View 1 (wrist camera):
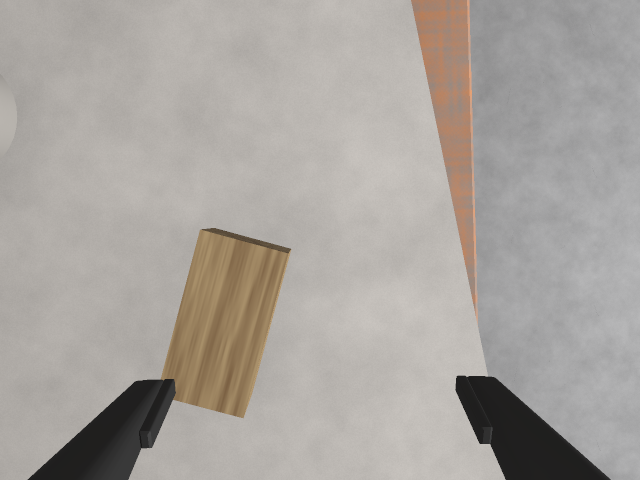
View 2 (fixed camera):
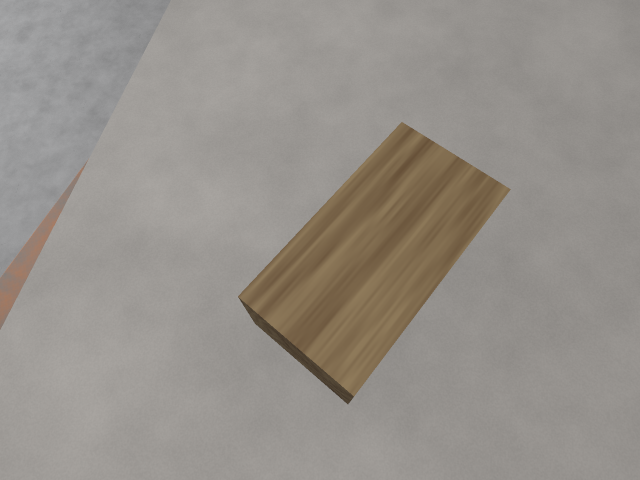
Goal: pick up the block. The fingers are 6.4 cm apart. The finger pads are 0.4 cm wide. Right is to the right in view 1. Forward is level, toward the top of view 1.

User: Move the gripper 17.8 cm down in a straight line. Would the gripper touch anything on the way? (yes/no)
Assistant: yes
